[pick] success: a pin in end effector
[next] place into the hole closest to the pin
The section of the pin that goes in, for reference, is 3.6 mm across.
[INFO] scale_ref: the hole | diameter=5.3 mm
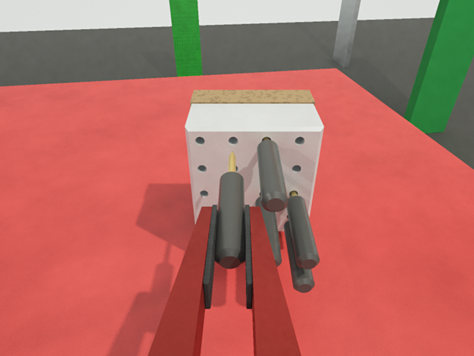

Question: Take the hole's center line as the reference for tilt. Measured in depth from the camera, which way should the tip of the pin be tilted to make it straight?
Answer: Away from the camera
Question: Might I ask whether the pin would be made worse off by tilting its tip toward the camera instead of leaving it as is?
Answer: Yes
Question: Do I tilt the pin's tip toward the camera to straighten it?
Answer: No.
